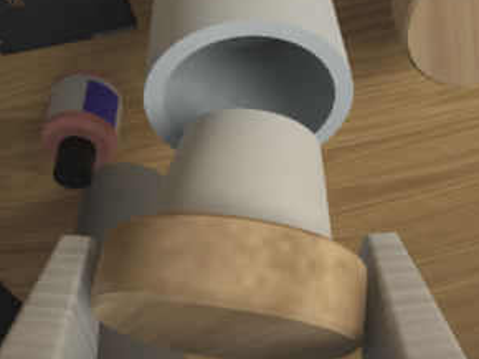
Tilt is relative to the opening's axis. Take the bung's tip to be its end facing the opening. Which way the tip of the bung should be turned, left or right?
It should be turned to the left.

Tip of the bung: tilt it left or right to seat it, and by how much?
Left by 10°

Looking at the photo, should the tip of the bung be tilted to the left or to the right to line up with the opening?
To the left.

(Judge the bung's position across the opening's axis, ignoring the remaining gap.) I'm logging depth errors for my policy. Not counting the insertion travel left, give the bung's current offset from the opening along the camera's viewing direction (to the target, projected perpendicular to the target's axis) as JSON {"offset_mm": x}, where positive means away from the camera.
{"offset_mm": 5.3}

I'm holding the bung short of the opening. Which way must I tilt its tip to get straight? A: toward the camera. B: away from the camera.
B

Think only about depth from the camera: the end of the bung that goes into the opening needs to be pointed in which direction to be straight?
Away from the camera
